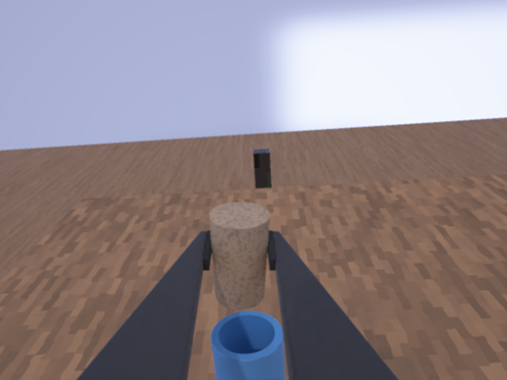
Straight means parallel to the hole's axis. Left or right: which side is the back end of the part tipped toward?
Right
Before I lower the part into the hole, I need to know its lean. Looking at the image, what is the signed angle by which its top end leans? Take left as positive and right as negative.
-4°
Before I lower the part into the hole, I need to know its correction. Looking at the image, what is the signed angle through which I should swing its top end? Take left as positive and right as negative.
4°
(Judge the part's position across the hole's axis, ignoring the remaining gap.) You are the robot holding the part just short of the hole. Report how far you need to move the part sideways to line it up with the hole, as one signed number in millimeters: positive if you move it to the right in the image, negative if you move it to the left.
+1.2 mm
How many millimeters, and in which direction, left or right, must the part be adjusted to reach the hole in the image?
1.2 mm, right
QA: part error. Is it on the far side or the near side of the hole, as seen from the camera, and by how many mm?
Far side, 11.6 mm
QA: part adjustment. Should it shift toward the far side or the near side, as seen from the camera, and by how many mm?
Near side, 11.6 mm
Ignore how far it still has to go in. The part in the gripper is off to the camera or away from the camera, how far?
Away from the camera, 11.6 mm.
